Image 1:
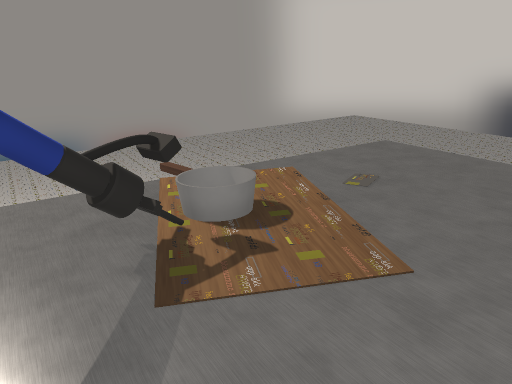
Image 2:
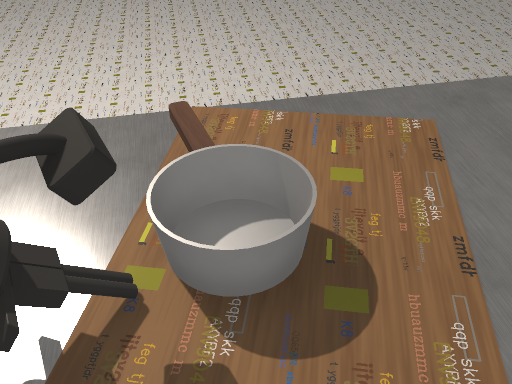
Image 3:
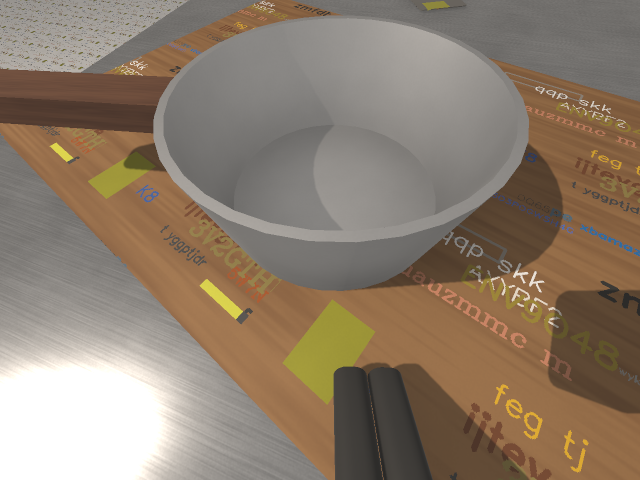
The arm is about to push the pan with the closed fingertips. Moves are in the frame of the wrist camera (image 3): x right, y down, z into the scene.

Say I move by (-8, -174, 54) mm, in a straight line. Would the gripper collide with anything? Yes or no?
Yes

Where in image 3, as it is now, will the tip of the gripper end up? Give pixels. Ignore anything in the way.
(335, 29)

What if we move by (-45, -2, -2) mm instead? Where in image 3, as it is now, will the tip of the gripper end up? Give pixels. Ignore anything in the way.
(247, 372)
